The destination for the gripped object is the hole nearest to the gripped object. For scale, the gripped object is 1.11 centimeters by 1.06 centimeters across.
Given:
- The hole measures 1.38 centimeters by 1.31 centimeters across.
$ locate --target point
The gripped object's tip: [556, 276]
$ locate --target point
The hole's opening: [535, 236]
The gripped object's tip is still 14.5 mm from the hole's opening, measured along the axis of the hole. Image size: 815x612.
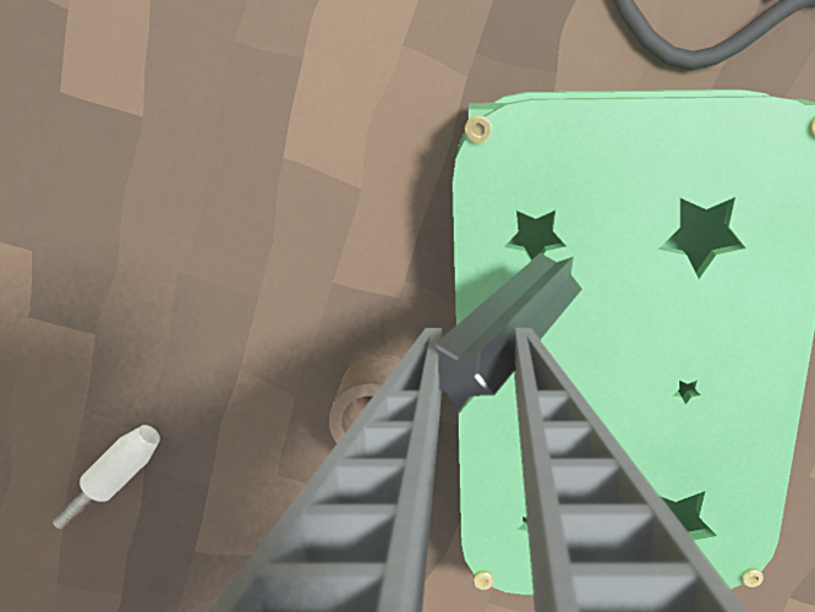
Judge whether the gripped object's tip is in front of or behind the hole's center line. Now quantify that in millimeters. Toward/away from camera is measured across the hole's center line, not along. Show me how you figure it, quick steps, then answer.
Leading end at [556, 276], hole at [535, 236]
Gap along the axis ≈ 14.5 mm
Pushed straight in, it lands at [550, 257]
Its miss has a component of 23.7 px away from the viewer
Scale that way ≈ 4.46 px/mm
Offset = 23.7 / 4.46 = 5.3 mm
Answer: Behind, 5.3 mm
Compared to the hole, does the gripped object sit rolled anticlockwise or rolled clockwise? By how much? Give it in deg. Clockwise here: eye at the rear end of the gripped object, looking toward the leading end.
Clockwise, 1 deg
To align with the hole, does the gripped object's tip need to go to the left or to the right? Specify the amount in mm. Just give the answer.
Left, 1.8 mm
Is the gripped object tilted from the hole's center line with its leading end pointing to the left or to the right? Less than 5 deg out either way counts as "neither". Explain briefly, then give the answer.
Leading end at [556, 276]
50 mm back along its center line: [463, 372]
If it were straight, that would be at [589, 383]
The difference has a component of 118.3 px to the left
At about 7.0 px/mm, that's 118.3 / 7.0 = 16.9 mm
Its rear end leans asin(16.9 / 50) = 20° that way, so its leading end points to the right
Answer: Right
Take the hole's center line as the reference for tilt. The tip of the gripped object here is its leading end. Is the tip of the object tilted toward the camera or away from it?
away
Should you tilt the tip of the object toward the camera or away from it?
toward
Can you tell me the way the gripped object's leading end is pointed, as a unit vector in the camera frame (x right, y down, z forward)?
[0.36, -0.36, 0.86]
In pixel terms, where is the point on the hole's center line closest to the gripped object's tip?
[540, 255]
